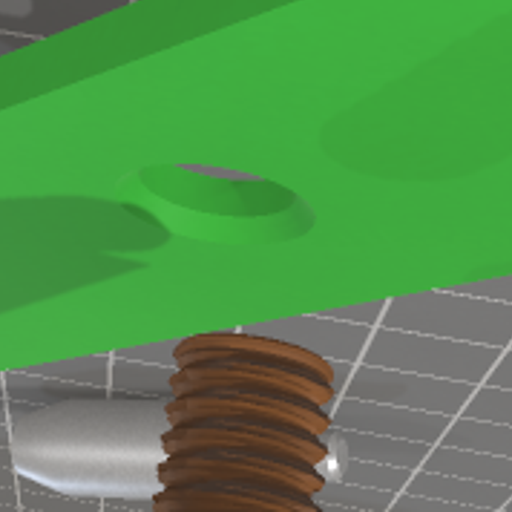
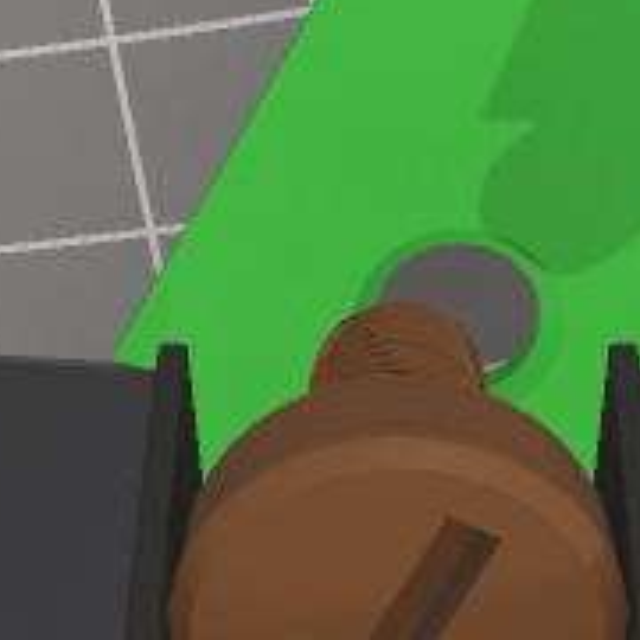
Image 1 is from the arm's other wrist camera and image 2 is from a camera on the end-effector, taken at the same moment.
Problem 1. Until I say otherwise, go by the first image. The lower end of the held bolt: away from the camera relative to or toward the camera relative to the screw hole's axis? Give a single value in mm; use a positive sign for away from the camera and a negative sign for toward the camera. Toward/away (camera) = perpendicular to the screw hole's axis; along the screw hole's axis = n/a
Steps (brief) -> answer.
The first image: tip at [255, 357], screw hole at [214, 206]
The second image: tip at [397, 377], screw hole at [458, 325]
Let g be the gap along the axis, d the offset away from the first image's camera, and s the offset to the right in the first image
s ≈ 3.7 mm
In the first image it looks 8.1 mm out along the axis: 0.94 g + 0.35 d - 0.01 s = 8.1
In the second image it looks 2.8 mm out along the axis: 0.34 g - 0.93 d + 0.12 s = 2.8
Solving: g = 8.4 mm, d = 0.6 mm
=> 0.6

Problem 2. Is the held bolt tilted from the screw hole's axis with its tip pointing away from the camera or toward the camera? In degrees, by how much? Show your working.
If it were straight, the held bolt would be seen about 74° from end-on
It's seen about 75° from end-on
Its back end leans 75 - 74 = 1° away from the camera, so its tip points toward the camera
=> Toward, 1°

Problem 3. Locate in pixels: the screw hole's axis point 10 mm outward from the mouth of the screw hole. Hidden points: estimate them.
[191, 372]

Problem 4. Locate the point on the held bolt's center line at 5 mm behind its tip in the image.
[244, 447]

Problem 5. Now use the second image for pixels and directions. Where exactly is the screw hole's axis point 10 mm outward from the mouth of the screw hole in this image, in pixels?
[463, 383]

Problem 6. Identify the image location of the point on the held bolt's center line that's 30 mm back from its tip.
[398, 604]

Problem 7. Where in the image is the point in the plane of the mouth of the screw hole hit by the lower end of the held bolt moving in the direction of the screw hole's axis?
[397, 328]

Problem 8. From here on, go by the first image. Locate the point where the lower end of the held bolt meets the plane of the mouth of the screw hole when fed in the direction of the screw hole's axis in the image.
[271, 218]
